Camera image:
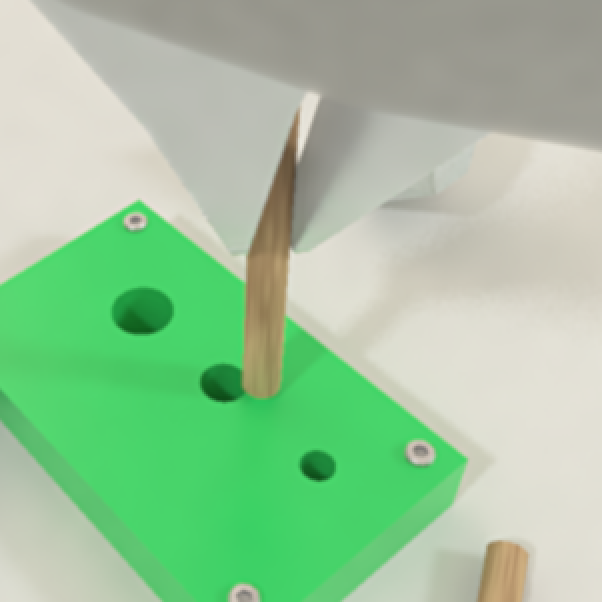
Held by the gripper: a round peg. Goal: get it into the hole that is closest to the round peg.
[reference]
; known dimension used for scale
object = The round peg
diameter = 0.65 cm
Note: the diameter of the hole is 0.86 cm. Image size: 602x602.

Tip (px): [261, 382]
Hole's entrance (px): [223, 382]
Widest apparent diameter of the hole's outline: 49 px
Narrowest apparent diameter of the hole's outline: 39 px
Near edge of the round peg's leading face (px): [261, 397]
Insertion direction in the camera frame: [0.10, 0.67, 0.74]
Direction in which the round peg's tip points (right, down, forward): [0.10, 0.67, 0.73]
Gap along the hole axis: 2 mm
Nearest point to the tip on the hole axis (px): [223, 375]
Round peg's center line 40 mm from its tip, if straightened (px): [272, 219]
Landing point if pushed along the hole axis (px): [260, 390]
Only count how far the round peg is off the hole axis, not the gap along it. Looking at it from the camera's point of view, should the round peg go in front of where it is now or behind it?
behind
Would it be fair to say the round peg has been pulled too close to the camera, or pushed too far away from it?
pulled
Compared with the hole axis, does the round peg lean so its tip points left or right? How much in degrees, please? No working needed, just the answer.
0°
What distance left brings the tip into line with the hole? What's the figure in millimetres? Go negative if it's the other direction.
7
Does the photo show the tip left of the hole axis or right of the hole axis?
Right
